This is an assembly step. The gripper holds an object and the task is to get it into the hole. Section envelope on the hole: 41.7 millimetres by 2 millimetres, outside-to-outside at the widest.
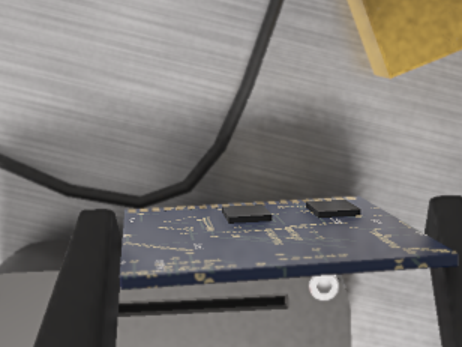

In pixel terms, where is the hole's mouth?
(186, 306)
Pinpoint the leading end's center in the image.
(244, 207)
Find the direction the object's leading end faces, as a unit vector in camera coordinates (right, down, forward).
[-0.17, -0.23, 0.96]
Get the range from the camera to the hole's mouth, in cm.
20.5 cm
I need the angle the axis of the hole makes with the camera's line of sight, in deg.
16 degrees
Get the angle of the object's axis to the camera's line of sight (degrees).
10 degrees
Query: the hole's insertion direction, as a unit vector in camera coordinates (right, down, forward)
[-0.04, -0.26, 0.97]
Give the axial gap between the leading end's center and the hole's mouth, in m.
0.029 m
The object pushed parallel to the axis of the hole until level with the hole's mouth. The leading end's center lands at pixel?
(247, 185)
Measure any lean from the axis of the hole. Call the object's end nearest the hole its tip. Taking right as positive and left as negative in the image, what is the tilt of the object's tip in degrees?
-7°
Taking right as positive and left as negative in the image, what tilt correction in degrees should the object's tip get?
7°
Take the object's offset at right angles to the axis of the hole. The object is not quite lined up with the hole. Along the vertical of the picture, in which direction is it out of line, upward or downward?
Upward
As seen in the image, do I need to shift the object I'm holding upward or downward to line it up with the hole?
downward
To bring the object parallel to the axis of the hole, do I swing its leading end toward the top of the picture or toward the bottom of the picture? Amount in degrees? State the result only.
up, 1 degree
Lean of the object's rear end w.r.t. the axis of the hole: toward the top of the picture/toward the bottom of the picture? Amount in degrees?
up, 1 degree
